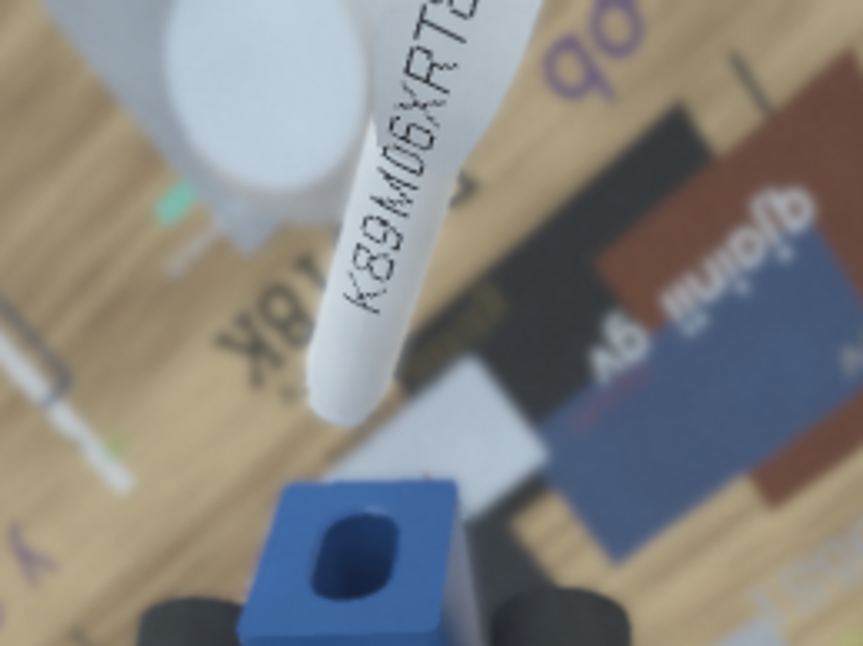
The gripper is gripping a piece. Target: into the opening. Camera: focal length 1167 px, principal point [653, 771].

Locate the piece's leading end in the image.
[341, 393]
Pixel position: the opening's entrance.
[355, 551]
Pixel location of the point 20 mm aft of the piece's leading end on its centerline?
[433, 86]
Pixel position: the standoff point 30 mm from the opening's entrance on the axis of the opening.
[247, 92]
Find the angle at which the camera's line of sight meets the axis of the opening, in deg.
55 degrees
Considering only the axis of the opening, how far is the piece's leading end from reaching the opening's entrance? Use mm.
12.0 mm
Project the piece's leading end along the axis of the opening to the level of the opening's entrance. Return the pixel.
[374, 545]
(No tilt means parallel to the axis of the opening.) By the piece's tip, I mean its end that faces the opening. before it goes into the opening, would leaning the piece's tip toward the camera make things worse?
no
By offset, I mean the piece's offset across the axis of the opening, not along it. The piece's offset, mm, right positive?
1.4 mm
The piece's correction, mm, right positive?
-1.4 mm
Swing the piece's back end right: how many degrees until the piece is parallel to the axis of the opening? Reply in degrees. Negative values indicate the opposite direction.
-24
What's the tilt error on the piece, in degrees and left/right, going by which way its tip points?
24° left
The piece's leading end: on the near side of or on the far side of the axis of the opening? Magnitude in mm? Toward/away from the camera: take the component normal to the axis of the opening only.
Far side, 0.2 mm
